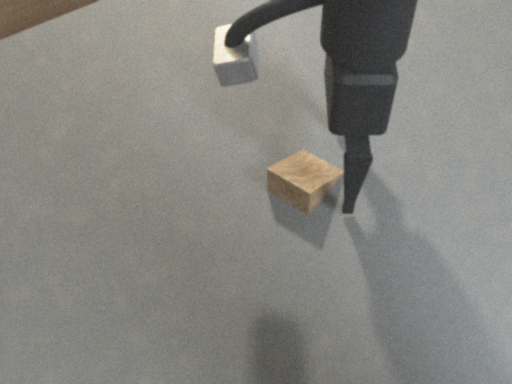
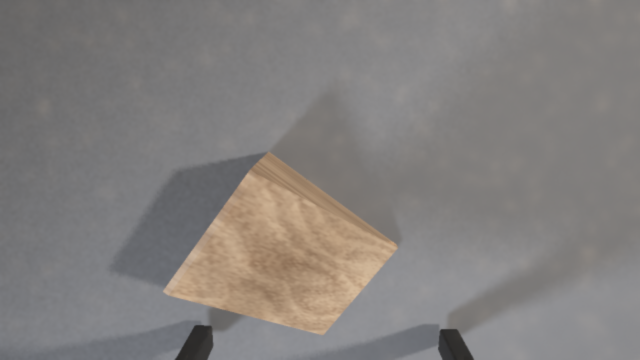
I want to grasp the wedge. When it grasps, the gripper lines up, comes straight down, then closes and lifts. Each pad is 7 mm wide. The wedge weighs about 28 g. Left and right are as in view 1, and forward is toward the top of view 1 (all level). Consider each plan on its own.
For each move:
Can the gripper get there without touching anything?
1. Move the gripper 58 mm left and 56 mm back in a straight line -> No
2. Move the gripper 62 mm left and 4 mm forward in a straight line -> No
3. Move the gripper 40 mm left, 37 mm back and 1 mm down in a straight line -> No
